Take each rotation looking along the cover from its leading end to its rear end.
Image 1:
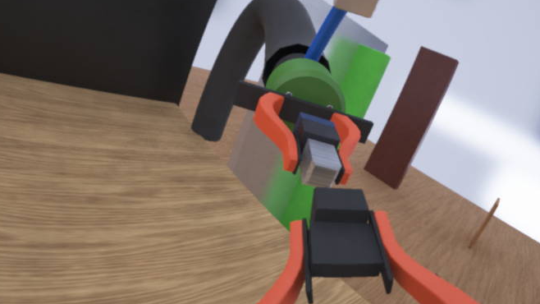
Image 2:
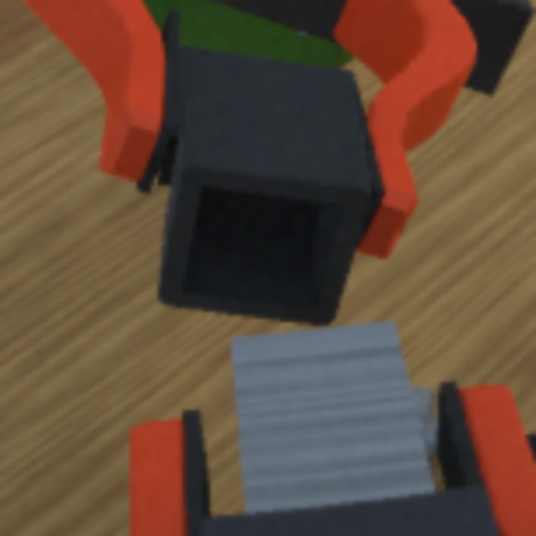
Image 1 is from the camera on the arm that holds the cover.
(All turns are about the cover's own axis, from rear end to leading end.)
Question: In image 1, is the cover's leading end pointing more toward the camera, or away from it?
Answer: Away

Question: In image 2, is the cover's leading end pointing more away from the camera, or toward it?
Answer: Toward

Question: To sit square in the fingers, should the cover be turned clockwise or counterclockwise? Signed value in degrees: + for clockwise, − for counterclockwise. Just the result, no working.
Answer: 11.6
